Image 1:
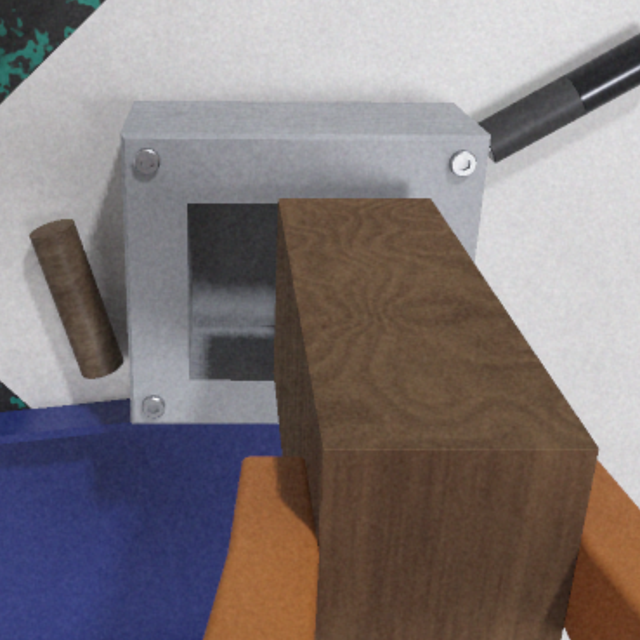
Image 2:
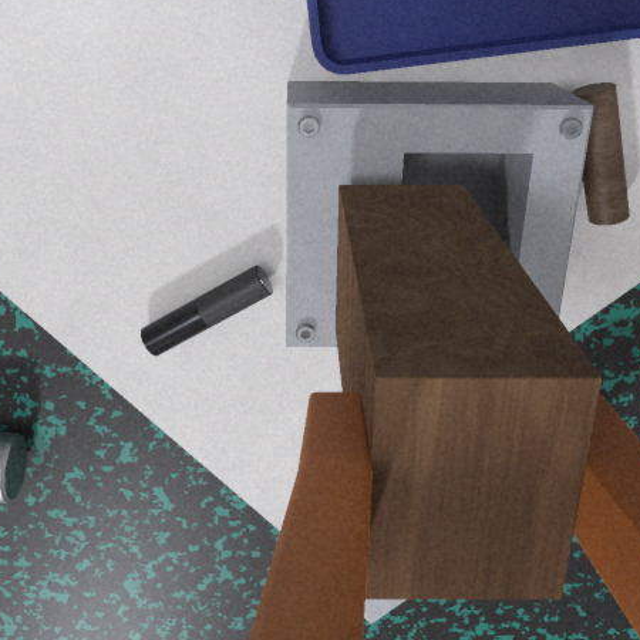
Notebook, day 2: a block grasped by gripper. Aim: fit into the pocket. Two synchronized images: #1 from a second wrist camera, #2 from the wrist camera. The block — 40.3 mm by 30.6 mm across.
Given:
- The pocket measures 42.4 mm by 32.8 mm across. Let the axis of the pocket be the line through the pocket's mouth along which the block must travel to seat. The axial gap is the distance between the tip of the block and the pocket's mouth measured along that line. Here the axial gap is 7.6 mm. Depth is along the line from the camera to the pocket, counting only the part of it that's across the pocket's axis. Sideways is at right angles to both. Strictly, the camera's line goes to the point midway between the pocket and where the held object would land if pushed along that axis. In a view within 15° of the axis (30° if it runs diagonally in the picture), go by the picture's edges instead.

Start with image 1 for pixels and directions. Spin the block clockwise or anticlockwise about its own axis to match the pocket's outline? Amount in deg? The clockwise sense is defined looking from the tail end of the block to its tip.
0°
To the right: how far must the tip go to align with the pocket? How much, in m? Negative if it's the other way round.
-0.0183
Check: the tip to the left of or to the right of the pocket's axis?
Right
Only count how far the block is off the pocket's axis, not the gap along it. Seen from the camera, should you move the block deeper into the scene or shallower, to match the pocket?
Deeper
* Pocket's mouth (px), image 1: (262,295)
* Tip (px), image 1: (348,289)
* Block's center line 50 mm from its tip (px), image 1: (389,418)
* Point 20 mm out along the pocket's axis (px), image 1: (266,337)
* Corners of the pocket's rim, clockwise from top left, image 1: (187,203), (342,204), (331,381), (188,380)
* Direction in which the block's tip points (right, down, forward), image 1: [0.00, -0.40, 0.92]
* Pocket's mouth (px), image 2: (460,231)
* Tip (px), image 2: (396,259)
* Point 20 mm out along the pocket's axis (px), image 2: (478,261)
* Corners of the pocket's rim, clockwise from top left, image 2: (403,152), (533,153), (513,303), (393,302)
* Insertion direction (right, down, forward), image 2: [0.00, -0.38, 0.92]
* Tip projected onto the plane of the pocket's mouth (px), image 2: (392,248)
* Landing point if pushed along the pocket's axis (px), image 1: (344,275)
